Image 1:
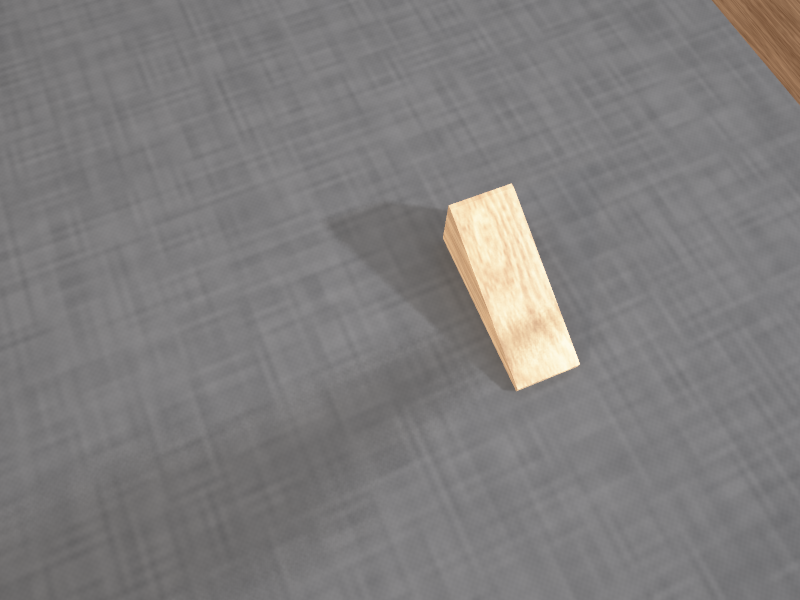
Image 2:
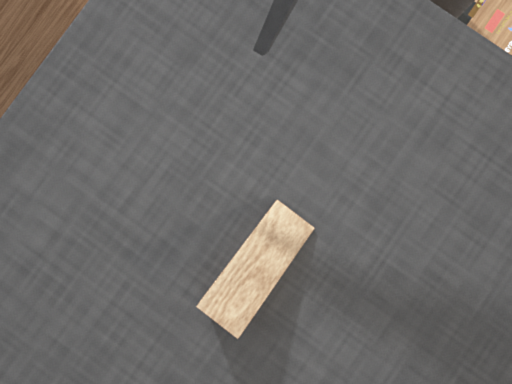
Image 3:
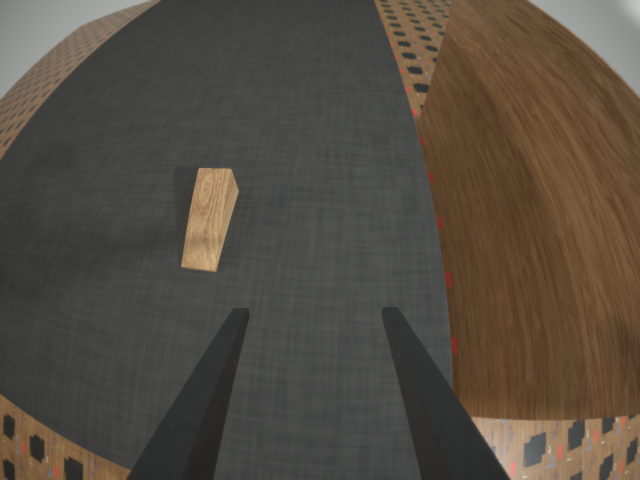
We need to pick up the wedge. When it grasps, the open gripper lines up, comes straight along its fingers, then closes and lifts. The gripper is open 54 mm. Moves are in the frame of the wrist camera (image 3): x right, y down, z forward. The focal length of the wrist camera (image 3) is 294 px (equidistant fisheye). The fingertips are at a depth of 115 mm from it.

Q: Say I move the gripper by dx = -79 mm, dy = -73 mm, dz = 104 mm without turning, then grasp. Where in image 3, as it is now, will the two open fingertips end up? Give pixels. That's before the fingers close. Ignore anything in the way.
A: (186, 186) and (250, 183)

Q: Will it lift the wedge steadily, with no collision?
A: Yes

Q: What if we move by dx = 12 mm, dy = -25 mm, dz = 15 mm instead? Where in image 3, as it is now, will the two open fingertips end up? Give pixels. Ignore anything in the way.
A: (281, 248) and (400, 247)

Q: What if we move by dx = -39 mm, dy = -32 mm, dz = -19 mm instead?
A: (138, 233) and (277, 231)

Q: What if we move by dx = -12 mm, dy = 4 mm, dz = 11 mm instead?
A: (229, 313) and (349, 314)

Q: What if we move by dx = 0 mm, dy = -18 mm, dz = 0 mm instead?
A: (247, 267) and (382, 266)
